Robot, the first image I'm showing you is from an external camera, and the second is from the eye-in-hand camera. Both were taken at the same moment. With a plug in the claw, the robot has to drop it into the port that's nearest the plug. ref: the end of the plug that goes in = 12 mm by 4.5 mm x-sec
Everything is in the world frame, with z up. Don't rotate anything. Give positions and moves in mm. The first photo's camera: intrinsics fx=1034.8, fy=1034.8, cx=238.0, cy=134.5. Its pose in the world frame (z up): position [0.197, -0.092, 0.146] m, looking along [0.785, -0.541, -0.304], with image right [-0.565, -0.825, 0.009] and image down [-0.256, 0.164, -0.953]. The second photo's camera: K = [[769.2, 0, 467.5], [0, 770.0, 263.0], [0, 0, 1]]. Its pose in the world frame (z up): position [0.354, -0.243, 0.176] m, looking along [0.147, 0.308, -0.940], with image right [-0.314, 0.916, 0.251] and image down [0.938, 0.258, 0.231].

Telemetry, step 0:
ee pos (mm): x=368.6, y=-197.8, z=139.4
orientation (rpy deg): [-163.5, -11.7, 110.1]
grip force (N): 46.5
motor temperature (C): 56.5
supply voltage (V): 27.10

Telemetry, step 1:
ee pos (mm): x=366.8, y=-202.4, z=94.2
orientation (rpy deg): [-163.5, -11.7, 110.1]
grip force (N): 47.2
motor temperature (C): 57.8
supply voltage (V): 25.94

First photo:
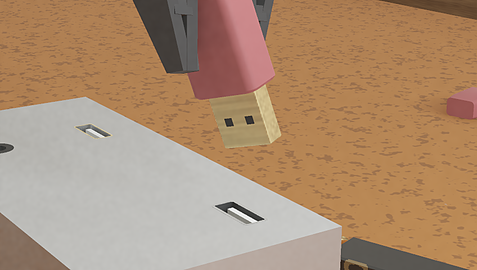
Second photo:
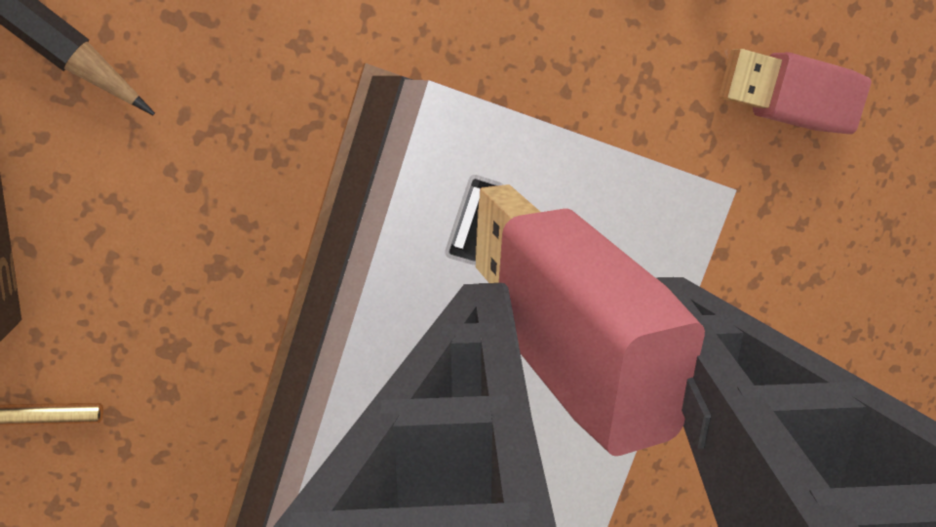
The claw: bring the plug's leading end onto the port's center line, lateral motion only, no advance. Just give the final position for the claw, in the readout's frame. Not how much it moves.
x=368.2, y=-200.0, z=94.2
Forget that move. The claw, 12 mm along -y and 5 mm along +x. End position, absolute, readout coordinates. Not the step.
x=371.8, y=-214.4, z=94.2
